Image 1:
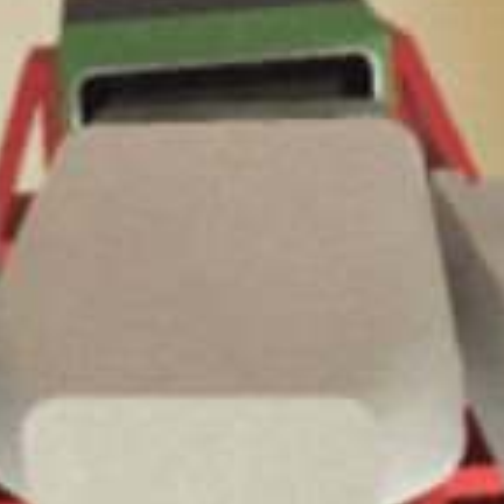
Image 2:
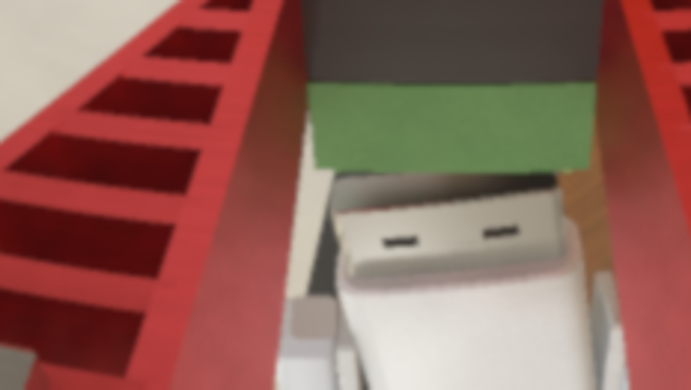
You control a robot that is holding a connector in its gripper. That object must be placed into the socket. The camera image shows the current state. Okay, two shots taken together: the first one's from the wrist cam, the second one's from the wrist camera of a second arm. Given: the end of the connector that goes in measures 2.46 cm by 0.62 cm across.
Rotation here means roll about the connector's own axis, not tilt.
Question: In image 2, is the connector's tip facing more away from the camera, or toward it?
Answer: Toward
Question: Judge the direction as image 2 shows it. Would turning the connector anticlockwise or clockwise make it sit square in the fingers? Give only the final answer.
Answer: Anticlockwise
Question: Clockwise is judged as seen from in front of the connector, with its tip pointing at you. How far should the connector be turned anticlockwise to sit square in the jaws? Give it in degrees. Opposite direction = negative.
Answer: 4
